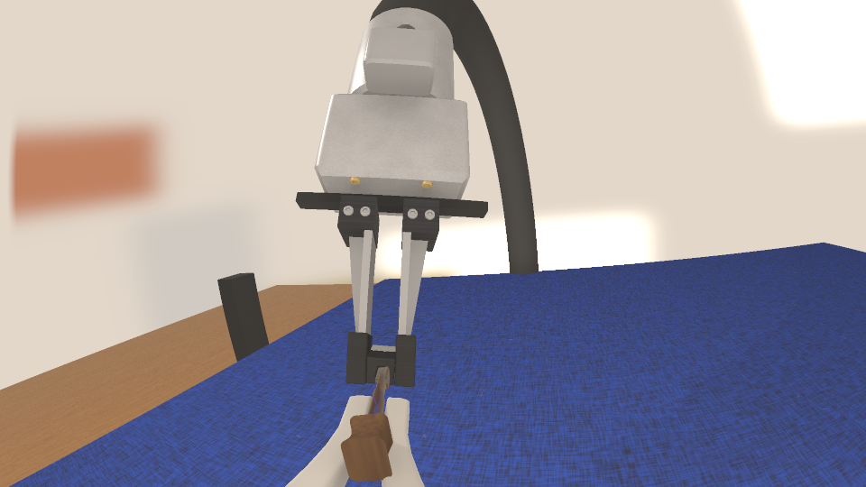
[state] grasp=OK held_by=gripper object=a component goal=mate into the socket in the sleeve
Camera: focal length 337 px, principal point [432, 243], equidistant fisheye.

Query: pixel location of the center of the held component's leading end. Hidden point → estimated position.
[384, 371]

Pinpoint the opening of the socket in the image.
[380, 371]

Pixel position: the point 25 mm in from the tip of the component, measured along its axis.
[380, 391]

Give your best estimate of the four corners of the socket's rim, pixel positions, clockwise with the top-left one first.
[374, 365], [386, 366], [385, 377], [374, 376]

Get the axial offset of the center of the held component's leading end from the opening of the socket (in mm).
0.1

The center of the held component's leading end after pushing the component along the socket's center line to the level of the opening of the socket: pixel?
[384, 371]

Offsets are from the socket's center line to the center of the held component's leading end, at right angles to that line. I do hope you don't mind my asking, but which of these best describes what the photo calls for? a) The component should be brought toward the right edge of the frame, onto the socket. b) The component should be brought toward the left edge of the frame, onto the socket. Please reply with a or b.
b

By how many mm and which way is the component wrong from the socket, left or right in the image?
1.7 mm right
